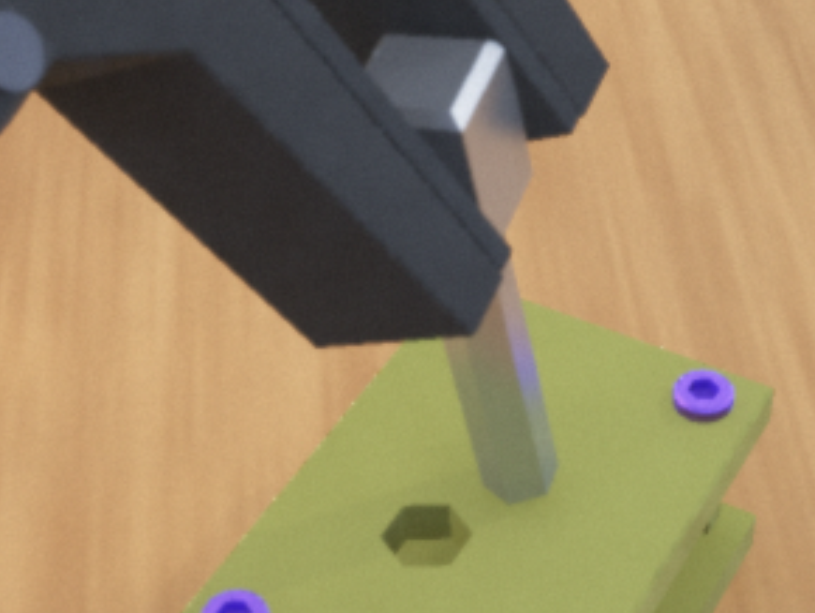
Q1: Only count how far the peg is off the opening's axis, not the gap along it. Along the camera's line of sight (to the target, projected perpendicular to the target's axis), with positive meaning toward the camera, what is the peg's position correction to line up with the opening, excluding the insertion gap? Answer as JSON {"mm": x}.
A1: {"mm": 6.3}

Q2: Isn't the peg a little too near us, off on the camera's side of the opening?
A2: No

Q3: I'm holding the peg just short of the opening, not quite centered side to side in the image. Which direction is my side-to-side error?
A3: Rightward.

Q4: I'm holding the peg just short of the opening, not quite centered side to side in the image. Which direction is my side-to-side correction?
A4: Leftward.

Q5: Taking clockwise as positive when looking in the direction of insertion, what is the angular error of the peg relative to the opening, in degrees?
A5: -9°

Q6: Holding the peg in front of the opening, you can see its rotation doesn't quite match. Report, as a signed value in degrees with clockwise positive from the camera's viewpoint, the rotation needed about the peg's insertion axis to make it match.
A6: +9 degrees

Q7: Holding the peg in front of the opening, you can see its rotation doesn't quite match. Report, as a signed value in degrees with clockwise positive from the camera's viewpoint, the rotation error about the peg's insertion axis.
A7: -9 degrees

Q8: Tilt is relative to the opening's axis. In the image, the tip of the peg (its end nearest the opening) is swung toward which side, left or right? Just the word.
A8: right

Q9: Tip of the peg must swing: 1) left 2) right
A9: 1

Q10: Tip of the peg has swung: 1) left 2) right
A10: 2
